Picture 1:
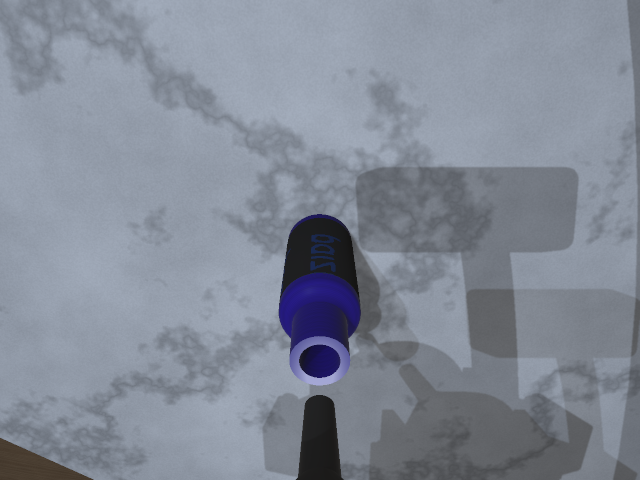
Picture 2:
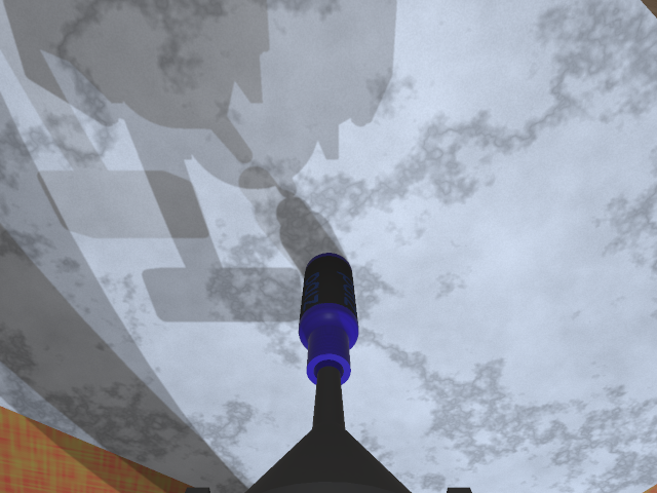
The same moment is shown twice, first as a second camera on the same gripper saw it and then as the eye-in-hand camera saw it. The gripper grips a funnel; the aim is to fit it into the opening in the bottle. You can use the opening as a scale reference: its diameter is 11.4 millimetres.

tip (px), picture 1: (319, 406)
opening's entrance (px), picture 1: (319, 361)
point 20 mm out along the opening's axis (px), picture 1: (319, 414)
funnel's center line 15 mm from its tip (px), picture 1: (319, 451)
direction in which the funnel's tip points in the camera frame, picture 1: [0.00, -0.42, 0.91]
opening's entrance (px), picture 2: (328, 371)
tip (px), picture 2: (328, 374)
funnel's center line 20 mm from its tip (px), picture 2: (328, 422)
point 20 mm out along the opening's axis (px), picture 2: (328, 414)
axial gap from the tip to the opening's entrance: 10 mm
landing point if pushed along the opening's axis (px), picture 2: (328, 356)
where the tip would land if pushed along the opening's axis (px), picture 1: (319, 382)

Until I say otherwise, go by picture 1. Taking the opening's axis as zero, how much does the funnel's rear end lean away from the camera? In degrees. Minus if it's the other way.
0

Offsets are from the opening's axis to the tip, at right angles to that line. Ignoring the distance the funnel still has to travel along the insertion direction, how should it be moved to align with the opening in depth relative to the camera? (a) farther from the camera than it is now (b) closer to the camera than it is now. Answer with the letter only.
b

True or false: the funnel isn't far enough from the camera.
False

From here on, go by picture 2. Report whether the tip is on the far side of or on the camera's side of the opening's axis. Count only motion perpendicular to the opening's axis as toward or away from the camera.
camera's side
